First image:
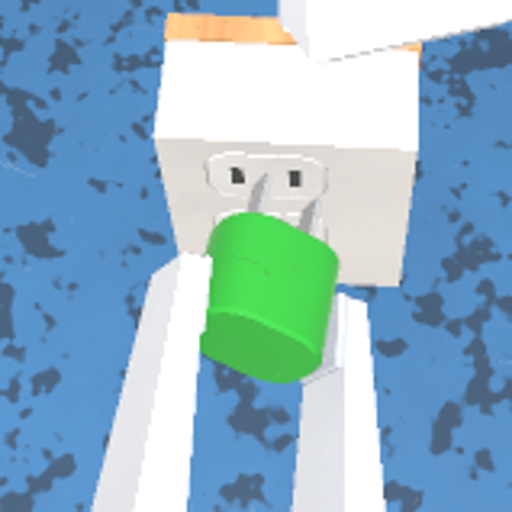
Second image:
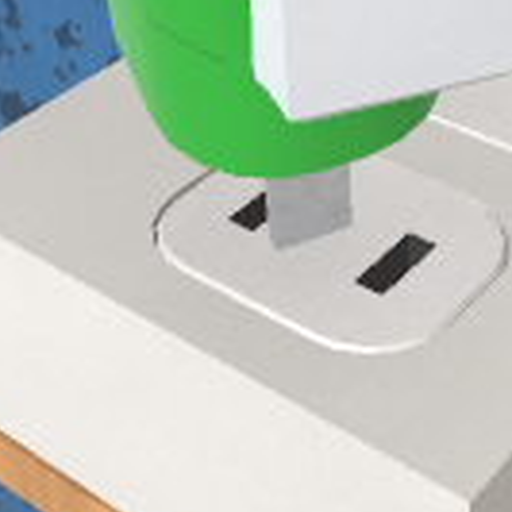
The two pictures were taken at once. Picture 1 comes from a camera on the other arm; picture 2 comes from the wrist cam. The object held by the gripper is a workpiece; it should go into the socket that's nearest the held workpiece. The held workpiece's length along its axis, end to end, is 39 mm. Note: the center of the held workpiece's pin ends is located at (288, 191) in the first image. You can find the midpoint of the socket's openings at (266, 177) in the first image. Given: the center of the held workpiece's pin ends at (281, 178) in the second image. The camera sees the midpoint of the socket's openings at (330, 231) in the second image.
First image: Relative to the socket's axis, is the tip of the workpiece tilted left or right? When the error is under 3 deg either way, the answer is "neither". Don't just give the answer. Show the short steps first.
Tip at (288, 191)
30 mm back along its center line: (261, 309)
If it were straight, that would be at (278, 323)
The difference has a component of 18.3 px left
At about 4.89 px/mm, that's 18.3 / 4.89 = 3.7 mm
Its back end leans asin(3.7 / 30) = 7° that way, so its tip points right
Final answer: Right
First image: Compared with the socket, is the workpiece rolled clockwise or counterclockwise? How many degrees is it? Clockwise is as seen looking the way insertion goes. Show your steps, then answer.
Across its tip, its midline runs from (260, 176) to (315, 205)
Matched to the socket, that would run from (256, 186) to (320, 196)
So it's rolled about 31° clockwise
Final answer: Clockwise, 31 deg
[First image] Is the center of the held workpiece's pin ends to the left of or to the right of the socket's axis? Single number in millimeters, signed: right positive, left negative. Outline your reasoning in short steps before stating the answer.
Tip at (288, 191), socket at (266, 177)
Gap along the axis ≈ 3.0 mm
Pushed straight in, it lands at (289, 178)
Its miss has a component of 22.9 px right
Scale that way ≈ 4.54 px/mm
Offset = 22.9 / 4.54 = 5.0 mm
Final answer: 5.0
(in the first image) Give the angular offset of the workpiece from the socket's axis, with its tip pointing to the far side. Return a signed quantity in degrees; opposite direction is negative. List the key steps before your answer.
If it were straight, the workpiece would be seen about 64° from end-on
It's seen about 54° from end-on
Its back end leans 64 - 54 = 10° to the near side, so its tip points to the far side
Final answer: 10
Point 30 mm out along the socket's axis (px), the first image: (255, 308)
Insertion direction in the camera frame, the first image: [0.06, -0.83, 0.56]
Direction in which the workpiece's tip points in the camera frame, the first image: [0.17, -0.70, 0.70]
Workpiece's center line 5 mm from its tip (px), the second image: (278, 136)
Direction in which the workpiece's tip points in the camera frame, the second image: [0.06, 0.74, 0.67]
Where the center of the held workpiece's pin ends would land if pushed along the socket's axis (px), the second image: (282, 208)
